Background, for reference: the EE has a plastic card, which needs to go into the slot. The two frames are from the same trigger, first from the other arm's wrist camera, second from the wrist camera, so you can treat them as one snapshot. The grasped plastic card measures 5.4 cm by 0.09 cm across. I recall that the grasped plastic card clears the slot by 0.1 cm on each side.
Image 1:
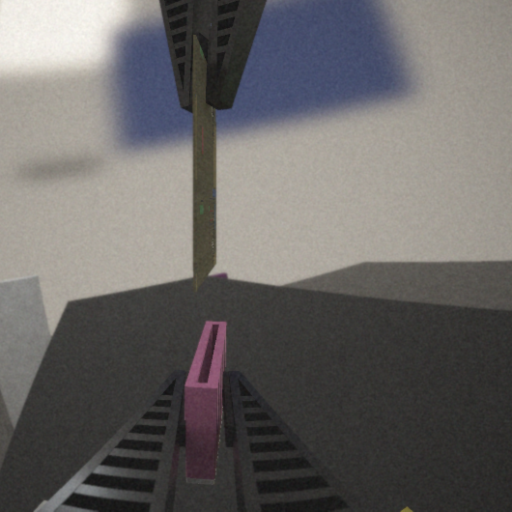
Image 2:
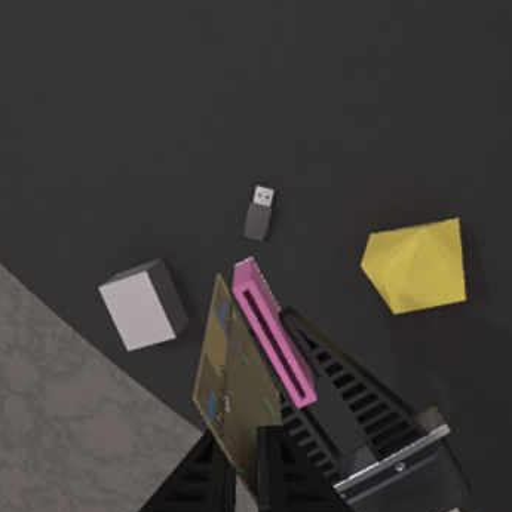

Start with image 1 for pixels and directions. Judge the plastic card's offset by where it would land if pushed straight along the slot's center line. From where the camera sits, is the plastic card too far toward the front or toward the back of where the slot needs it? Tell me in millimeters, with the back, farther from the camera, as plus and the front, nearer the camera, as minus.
+18.0 mm
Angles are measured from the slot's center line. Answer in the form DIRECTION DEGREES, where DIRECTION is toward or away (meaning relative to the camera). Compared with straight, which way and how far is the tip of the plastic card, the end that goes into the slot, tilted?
away 2
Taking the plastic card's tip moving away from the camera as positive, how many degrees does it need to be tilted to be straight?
-2°
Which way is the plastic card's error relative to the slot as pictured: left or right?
Left
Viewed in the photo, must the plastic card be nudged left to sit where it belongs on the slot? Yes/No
No
